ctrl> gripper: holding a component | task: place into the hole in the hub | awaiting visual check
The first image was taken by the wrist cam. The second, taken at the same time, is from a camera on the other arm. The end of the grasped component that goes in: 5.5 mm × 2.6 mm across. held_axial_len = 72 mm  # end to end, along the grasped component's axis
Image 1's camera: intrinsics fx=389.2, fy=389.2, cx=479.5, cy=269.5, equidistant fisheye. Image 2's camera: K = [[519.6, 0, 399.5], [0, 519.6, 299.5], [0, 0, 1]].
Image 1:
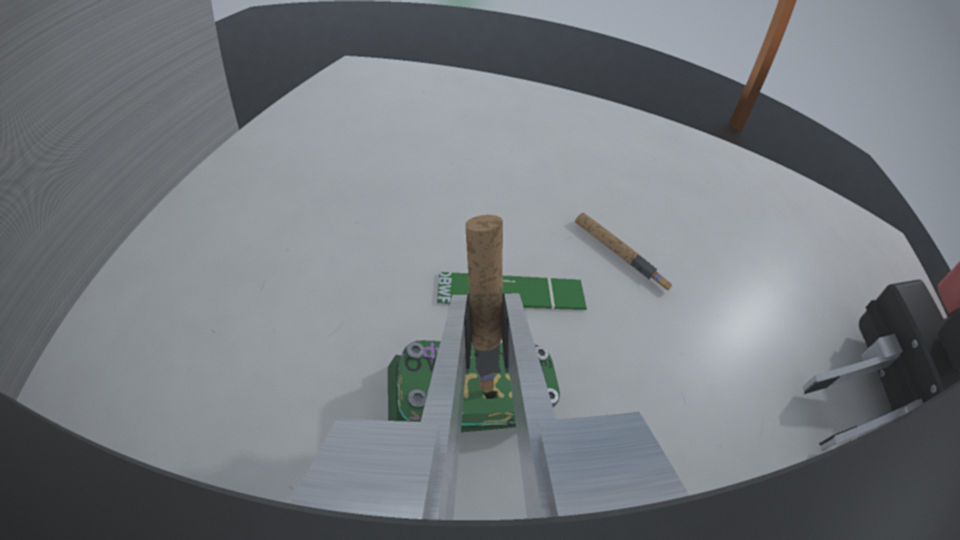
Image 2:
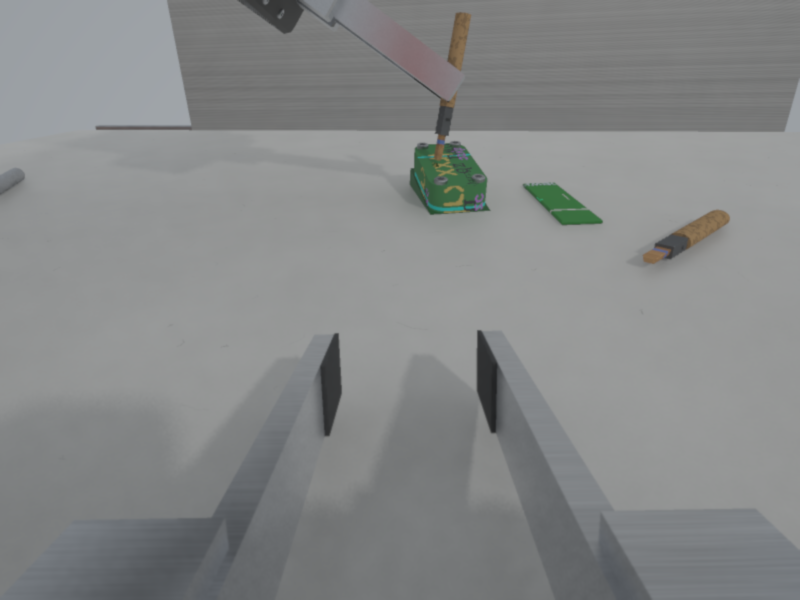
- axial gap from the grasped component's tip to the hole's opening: 2.0 mm
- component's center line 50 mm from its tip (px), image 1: [485, 288]
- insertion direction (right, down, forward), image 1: [-0.27, 0.64, 0.72]
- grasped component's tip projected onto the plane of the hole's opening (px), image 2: [436, 163]
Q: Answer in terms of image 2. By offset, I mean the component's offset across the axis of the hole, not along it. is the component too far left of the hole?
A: no
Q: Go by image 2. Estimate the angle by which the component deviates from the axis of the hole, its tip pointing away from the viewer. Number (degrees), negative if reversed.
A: -17.7
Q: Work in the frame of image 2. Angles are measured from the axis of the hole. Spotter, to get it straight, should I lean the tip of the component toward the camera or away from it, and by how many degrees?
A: Away from the camera, 17.7°
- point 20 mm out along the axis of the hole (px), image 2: [436, 127]
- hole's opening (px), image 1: [491, 394]
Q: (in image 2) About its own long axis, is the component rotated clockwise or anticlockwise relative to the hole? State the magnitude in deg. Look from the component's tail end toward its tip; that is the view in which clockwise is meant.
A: anticlockwise, 13.8°
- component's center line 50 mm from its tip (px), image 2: [455, 60]
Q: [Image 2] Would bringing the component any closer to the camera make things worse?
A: No
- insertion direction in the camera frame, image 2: [0.00, 0.81, 0.58]
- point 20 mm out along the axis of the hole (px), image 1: [508, 371]
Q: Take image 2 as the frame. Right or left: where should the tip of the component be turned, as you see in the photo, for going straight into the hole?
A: right
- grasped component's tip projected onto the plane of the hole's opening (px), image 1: [486, 391]
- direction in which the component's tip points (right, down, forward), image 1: [0.03, 0.78, 0.62]
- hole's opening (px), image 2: [435, 164]
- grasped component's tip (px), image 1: [487, 389]
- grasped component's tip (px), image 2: [437, 160]
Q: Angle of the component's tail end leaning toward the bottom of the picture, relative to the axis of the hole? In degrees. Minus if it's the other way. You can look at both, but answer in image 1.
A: -9.9
